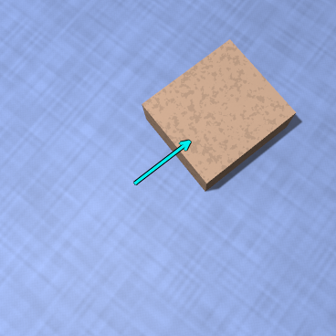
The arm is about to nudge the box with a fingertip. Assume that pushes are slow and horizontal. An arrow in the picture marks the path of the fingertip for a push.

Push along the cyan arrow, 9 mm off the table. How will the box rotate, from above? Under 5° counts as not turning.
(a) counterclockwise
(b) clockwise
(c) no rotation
c
